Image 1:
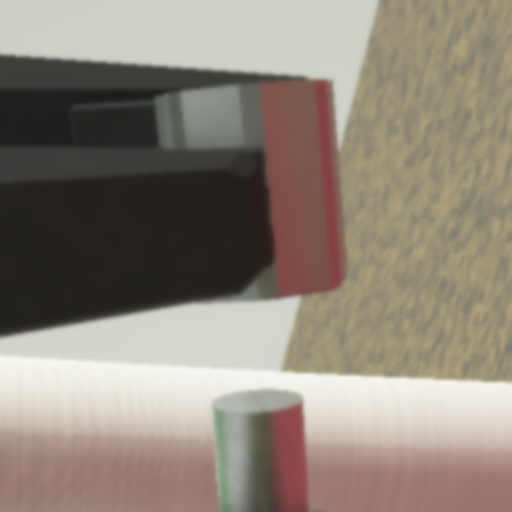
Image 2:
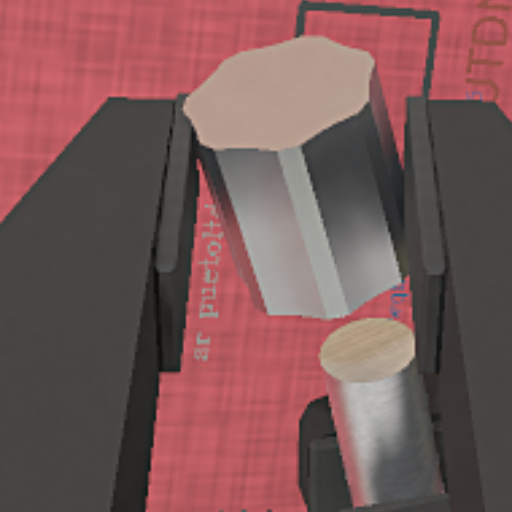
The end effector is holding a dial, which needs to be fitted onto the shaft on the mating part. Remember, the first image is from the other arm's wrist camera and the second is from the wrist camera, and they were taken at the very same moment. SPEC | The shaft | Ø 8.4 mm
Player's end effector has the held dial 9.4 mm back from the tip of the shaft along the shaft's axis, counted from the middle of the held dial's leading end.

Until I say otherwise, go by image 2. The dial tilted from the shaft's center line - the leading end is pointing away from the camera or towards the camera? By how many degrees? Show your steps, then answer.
If it were straight, the dial would be seen about 54° from end-on
It's seen about 51° from end-on
Its rear end leans 54 - 51 = 3° towards the camera, so its leading end points away from the camera
Answer: 3° away

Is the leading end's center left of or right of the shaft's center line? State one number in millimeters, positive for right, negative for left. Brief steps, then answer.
Leading end at [328, 259], shaft at [368, 349]
Gap along the axis ≈ 9.4 mm
Pushed straight on, it lands at [347, 346]
Its miss has a component of 20.0 px left
Scale that way ≈ 11.72 px/mm
Offset = 20.0 / 11.72 = 1.7 mm
Answer: -1.7

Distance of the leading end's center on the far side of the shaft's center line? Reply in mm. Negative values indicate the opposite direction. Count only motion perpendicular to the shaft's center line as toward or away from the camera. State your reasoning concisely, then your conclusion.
Image 2: leading end at [328, 259], shaft at [368, 349]
Image 1: leading end at [263, 291], shaft at [257, 400]
Let g be the gap along the axis, d the offset away from image 2's camera, and s the offset to the right in image 2
s ≈ -1.7 mm
In image 2 it looks 7.8 mm out along the axis: 0.77 g + 0.64 d + 0.01 s = 7.8
In image 1 it looks 1.2 mm across the axis (right is positive): 0.99 d - 0.16 s = 1.2
Solving: g = 9.4 mm, d = 0.9 mm
Answer: 0.9

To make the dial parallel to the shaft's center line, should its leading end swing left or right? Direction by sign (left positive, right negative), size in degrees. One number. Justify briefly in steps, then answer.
Leading end at [328, 259]
10 mm back along its center line: [300, 164]
If it were straight, that would be at [307, 159]
The difference has a component of 7.6 px left
At about 12.63 px/mm, that's 7.6 / 12.63 = 0.6 mm
Its rear end leans asin(0.6 / 10) = 3° that way, so its leading end points right
Answer: 3
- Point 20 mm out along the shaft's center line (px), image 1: [242, 169]
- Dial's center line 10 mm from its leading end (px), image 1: [252, 174]
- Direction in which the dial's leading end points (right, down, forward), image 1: [0.09, 0.95, 0.29]
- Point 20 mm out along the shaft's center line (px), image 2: [328, 155]
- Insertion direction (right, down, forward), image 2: [0.17, 0.84, 0.51]
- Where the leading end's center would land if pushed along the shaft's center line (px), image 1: [270, 395]

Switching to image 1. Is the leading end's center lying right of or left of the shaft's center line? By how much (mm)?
1.2 mm right

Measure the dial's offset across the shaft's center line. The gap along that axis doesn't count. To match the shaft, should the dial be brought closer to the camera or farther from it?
Closer

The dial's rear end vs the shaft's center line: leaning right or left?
Left

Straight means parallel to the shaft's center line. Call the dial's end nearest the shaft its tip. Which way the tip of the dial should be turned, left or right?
It should be turned to the left.
